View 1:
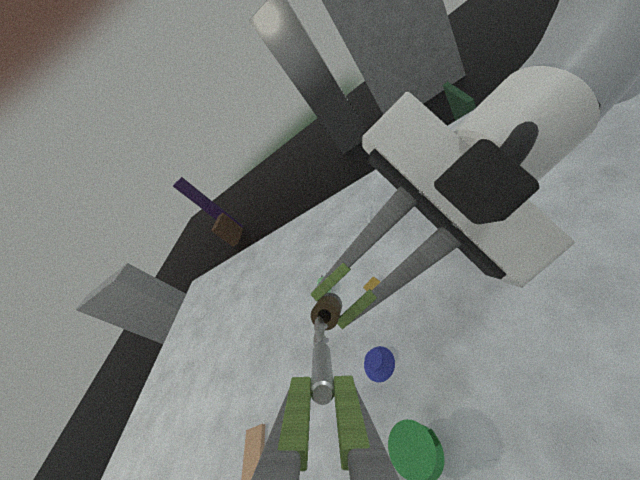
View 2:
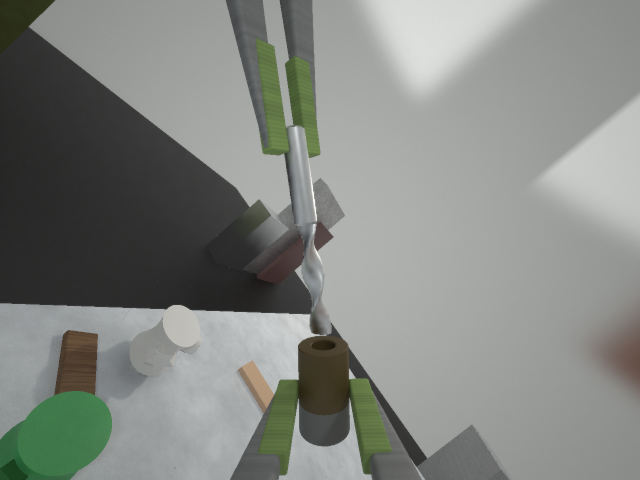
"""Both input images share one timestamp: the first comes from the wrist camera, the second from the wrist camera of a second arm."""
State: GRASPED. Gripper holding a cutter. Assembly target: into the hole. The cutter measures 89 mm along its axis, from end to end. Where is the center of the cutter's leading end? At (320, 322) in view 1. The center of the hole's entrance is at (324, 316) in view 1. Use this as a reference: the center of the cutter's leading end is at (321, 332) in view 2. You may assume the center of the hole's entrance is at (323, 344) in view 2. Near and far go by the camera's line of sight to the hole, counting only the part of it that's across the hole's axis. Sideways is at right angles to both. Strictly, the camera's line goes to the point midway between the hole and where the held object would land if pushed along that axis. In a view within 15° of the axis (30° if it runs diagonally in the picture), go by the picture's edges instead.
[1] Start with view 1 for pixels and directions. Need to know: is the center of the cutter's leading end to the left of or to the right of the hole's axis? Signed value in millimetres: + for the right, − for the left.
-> -1

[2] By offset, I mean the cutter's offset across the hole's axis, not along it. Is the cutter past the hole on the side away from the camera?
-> Yes

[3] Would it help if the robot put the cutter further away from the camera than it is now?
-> No

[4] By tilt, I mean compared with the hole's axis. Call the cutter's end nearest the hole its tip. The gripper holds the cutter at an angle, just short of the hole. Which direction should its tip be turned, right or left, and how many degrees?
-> Right, 9 degrees

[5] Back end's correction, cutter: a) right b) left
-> b
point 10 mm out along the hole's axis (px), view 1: (322, 320)
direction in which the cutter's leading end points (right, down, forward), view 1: [0.00, 0.00, 1.00]
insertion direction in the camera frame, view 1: [0.16, 0.00, 0.99]
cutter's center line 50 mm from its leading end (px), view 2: (305, 222)
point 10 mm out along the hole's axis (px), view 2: (322, 321)
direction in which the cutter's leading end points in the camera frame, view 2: [0.13, 0.98, 0.11]
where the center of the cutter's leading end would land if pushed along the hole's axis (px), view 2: (321, 341)
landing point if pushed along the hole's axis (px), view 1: (321, 320)

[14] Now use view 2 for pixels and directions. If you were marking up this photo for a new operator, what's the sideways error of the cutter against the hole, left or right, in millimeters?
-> Left, 1 mm

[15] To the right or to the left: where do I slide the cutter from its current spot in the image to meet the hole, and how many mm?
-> To the right, 1 mm
